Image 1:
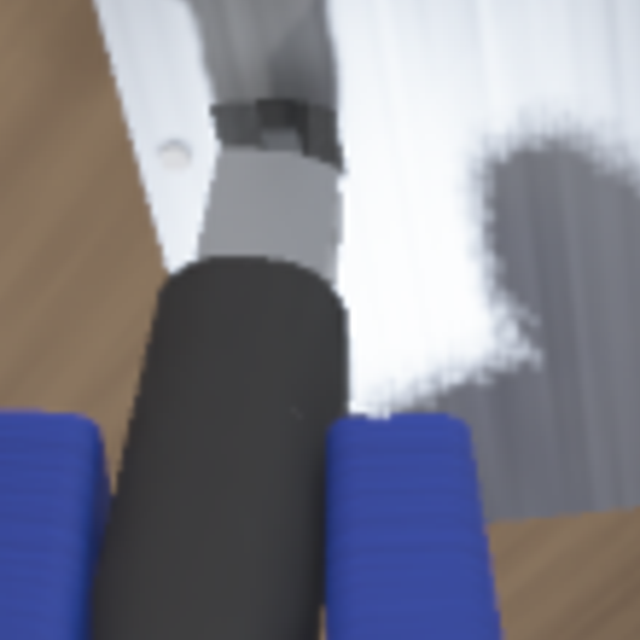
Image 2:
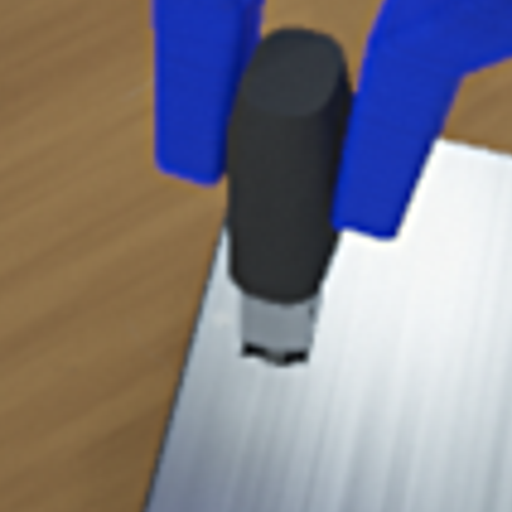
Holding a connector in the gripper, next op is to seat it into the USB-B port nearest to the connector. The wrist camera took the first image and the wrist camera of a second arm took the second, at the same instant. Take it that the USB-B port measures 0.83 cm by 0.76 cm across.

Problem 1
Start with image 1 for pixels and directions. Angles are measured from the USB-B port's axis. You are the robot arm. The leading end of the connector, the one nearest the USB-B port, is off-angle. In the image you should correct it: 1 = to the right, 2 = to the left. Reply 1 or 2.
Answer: 2

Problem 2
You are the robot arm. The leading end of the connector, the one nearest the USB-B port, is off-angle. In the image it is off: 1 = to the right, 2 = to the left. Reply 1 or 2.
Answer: 1

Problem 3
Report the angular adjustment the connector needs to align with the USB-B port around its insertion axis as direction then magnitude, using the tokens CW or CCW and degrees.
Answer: CCW 7

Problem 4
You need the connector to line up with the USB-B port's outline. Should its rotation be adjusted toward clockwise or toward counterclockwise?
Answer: It should be adjusted toward counterclockwise.

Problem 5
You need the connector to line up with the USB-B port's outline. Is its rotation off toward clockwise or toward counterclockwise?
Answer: It's off toward clockwise.
